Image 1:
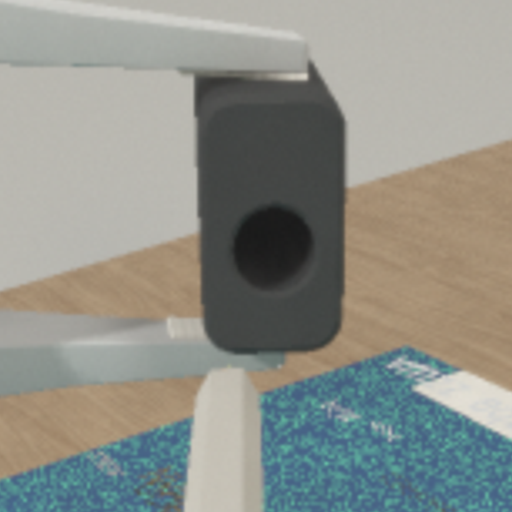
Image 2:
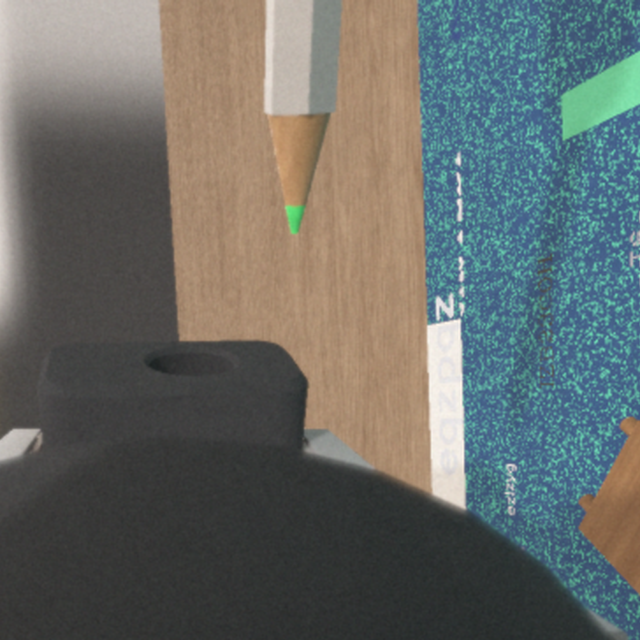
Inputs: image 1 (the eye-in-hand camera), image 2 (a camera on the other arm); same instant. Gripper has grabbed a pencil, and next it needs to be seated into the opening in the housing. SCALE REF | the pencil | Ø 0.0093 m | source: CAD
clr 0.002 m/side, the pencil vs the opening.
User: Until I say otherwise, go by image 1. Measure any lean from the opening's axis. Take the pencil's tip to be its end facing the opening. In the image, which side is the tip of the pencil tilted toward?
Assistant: Right
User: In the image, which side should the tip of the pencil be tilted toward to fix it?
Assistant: Left
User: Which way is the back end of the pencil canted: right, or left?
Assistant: It's canted left.
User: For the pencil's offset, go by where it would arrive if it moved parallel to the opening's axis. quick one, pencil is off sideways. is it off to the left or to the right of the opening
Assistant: to the left
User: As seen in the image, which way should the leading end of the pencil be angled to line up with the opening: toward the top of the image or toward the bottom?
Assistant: top
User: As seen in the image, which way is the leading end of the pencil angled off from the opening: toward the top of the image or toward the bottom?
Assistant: bottom
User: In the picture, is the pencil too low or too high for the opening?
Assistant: It's too low in the picture.
